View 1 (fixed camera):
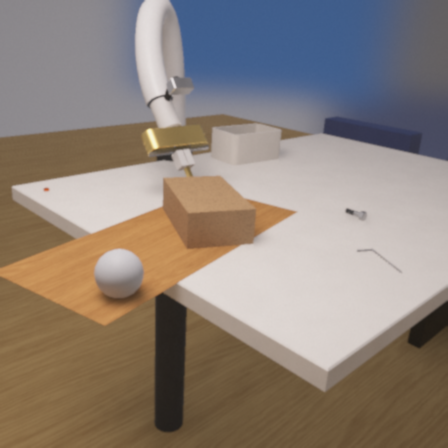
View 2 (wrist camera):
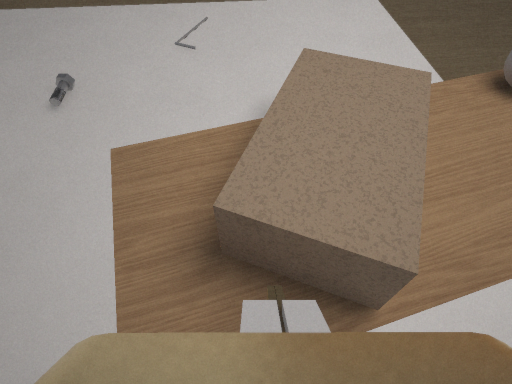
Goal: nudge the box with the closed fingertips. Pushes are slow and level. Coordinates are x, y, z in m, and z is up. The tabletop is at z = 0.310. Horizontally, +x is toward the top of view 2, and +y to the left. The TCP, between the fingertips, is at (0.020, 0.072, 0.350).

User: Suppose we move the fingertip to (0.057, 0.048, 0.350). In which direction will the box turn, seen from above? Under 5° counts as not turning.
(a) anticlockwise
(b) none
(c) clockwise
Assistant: b

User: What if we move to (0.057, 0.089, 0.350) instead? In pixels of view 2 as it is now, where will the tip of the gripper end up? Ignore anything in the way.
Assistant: (243, 230)

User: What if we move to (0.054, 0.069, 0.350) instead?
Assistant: (277, 234)

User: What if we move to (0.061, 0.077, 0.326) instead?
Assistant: (263, 243)

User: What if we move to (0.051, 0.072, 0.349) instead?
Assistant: (272, 241)

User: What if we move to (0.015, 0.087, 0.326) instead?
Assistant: (245, 316)

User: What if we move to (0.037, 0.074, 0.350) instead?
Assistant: (270, 262)
